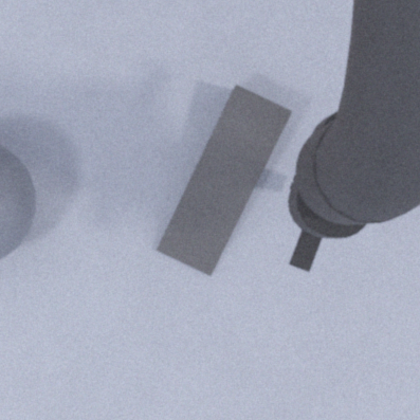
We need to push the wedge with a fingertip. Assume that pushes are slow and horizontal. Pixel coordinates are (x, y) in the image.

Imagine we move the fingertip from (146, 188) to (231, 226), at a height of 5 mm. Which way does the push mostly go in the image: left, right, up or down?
right

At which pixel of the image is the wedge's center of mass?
(232, 160)

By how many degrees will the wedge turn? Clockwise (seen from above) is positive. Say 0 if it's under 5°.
-36
